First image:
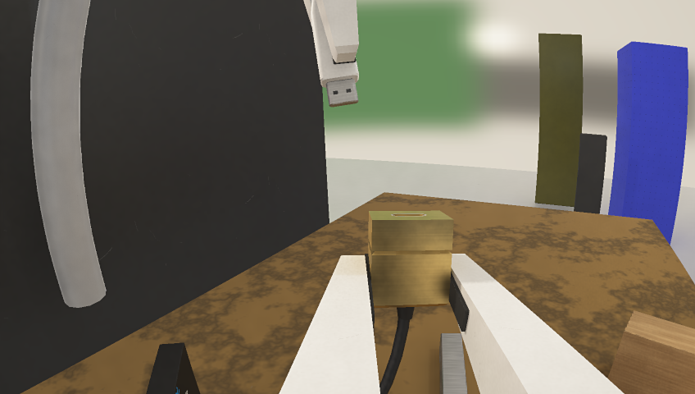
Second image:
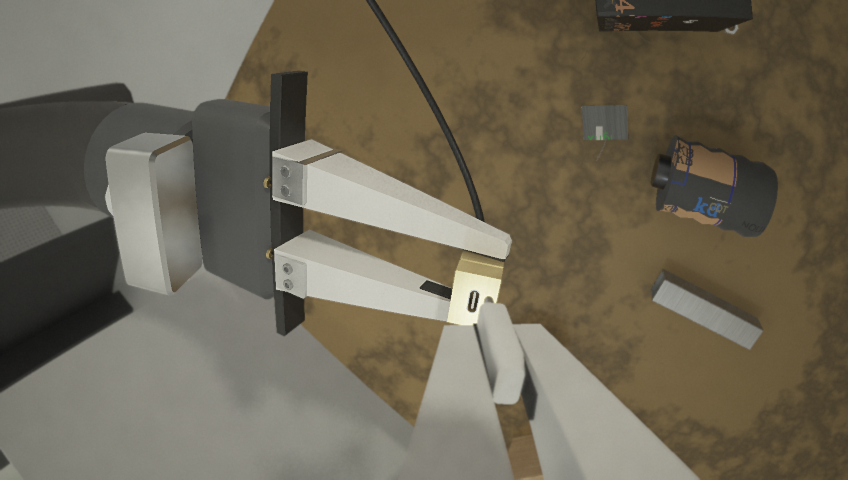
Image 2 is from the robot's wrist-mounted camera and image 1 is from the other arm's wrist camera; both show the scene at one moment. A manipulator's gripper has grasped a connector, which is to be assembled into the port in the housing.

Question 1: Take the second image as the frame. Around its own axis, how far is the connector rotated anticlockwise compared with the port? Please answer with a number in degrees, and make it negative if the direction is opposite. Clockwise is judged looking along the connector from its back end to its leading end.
1

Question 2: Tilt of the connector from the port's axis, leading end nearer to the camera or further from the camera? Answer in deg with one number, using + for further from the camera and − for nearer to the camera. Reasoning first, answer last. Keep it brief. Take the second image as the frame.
Leading end at (486, 309)
30 mm back along its center line: (504, 371)
If it were straight, that would be at (469, 384)
The difference has a component of 18.0 px nearer to the camera
At about 3.58 px/mm, that's 18.0 / 3.58 = 5.0 mm
Its back end leans asin(5.0 / 30) = 10° that way, so its leading end points further from the camera
Answer: 10

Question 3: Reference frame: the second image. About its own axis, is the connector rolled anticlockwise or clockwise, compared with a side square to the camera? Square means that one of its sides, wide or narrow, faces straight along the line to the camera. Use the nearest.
Clockwise

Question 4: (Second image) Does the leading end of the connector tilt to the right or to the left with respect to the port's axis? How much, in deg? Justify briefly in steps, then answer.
Leading end at (486, 309)
30 mm back along its center line: (504, 371)
If it were straight, that would be at (469, 384)
The difference has a component of 29.6 px to the right
At about 4.75 px/mm, that's 29.6 / 4.75 = 6.2 mm
Its back end leans asin(6.2 / 30) = 12° that way, so its leading end points to the left
Answer: Left, 12 degrees

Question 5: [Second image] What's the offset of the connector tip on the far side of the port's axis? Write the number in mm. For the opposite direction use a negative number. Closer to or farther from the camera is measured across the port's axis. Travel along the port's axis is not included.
-17.8

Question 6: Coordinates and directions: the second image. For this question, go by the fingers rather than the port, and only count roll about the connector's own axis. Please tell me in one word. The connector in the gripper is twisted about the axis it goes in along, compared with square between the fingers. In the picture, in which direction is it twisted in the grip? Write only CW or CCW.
CW

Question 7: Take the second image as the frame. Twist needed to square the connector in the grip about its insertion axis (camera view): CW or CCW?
CCW
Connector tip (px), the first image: (344, 104)
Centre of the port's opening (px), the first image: (408, 215)
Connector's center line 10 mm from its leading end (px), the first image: (338, 72)
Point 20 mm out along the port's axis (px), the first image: (409, 140)
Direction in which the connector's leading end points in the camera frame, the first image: [0.16, 0.98, -0.10]
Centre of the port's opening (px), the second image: (473, 301)
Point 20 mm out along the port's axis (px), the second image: (463, 335)
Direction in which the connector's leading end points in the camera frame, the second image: [0.00, -0.29, 0.96]
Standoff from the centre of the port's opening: 30.3 mm
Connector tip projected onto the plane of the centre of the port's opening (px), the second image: (497, 259)
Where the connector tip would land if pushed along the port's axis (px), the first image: (344, 212)
